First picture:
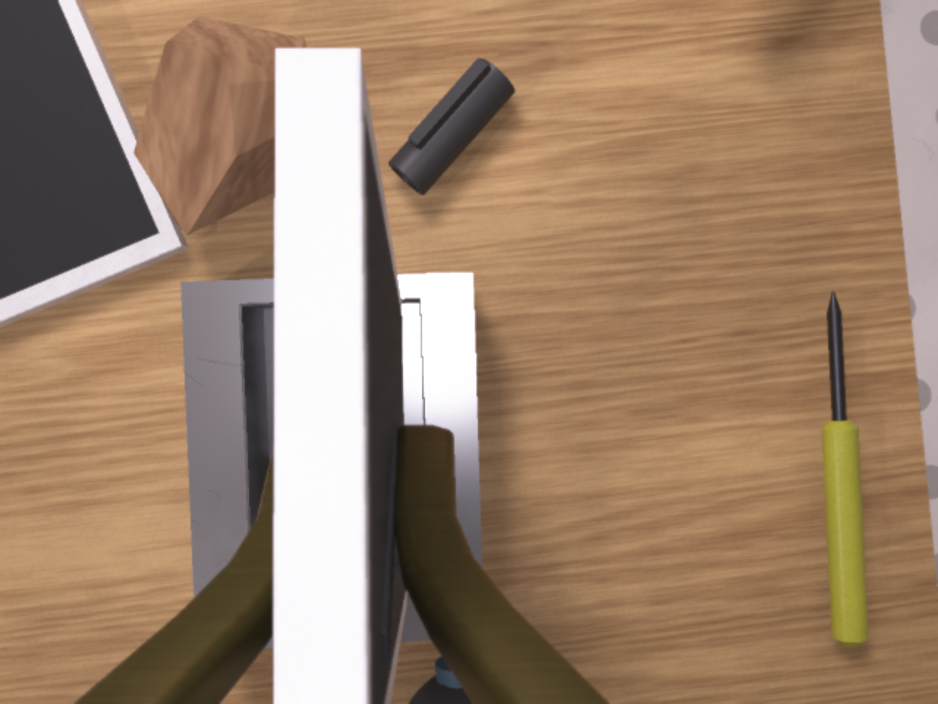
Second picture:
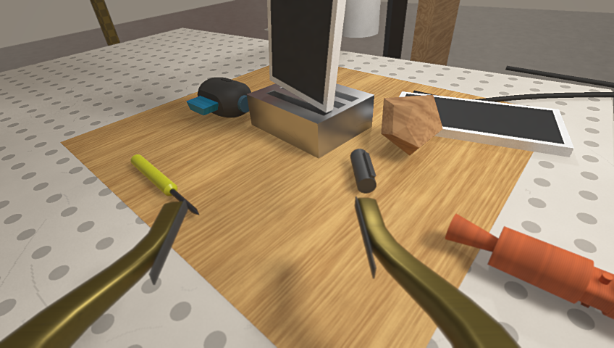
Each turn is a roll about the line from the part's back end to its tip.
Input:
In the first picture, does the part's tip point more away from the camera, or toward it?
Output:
away
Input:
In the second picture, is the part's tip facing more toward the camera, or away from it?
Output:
away
